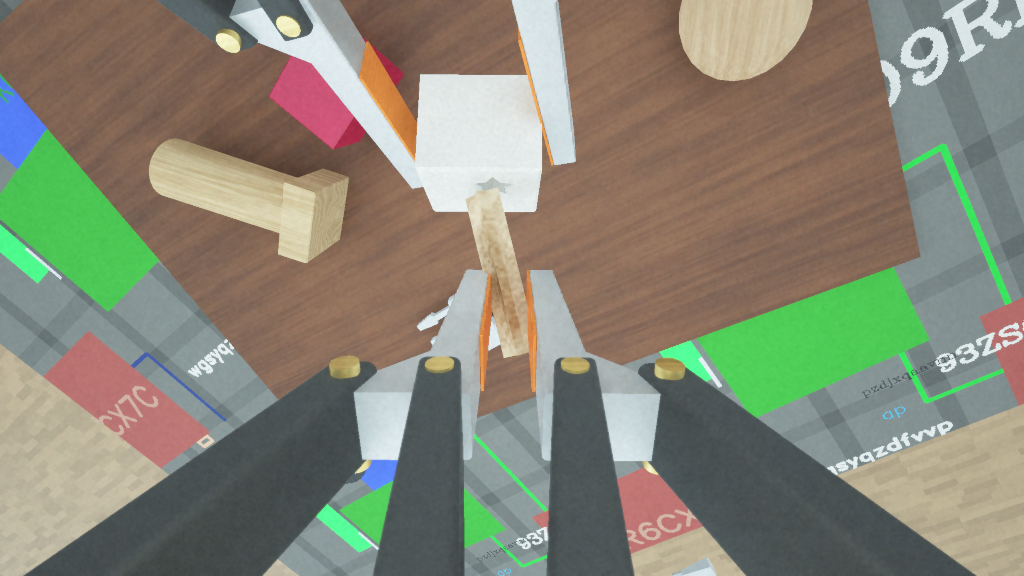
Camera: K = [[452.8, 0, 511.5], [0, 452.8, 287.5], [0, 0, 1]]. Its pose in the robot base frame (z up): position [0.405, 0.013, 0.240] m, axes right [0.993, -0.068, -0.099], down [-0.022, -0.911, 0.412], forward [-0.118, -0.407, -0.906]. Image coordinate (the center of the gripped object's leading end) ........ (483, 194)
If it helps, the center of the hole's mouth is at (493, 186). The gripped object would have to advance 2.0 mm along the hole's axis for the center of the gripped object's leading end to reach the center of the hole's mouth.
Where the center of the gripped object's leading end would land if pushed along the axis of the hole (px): (483, 188)
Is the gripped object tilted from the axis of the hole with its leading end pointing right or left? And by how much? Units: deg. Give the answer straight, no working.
Left, 15°
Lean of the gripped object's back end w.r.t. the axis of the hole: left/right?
Right
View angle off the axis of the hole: 65°
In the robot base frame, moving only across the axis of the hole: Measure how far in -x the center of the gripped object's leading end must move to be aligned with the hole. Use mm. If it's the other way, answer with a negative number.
-2.8
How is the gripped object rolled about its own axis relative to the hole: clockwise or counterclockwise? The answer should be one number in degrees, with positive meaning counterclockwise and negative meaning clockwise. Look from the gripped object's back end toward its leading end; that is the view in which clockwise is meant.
19
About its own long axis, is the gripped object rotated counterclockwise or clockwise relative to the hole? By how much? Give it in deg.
Counterclockwise, 19°
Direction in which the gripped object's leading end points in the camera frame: [-0.24, -0.97, 0.09]
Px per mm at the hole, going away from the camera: 1.5
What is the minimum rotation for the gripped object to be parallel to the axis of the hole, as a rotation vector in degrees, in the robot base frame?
[-9, -8, -11]
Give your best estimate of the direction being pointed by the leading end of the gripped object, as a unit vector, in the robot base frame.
[-0.23, 0.86, -0.46]
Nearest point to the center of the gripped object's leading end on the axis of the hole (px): (493, 193)
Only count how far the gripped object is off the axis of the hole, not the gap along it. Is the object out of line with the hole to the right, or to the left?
left
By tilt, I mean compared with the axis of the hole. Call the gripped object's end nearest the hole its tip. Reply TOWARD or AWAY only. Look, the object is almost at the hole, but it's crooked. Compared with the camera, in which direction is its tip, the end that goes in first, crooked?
TOWARD
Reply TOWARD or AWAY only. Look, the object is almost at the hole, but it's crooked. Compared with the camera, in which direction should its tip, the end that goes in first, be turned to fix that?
AWAY
